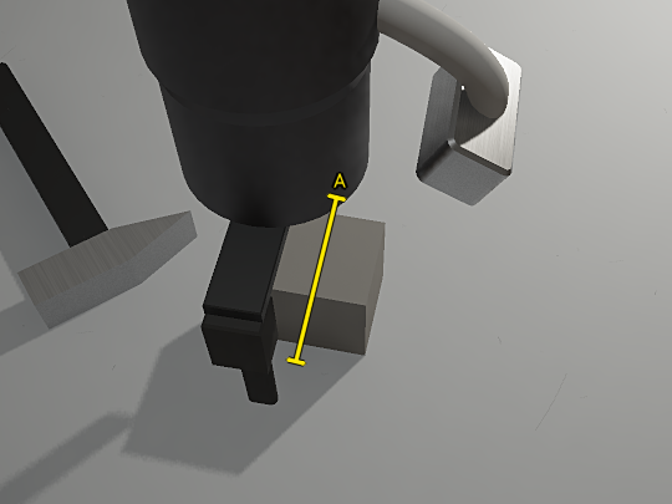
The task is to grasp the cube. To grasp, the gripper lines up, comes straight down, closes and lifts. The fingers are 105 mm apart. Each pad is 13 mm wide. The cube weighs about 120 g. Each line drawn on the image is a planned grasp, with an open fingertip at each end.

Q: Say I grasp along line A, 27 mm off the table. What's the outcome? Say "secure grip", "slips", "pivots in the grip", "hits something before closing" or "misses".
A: secure grip
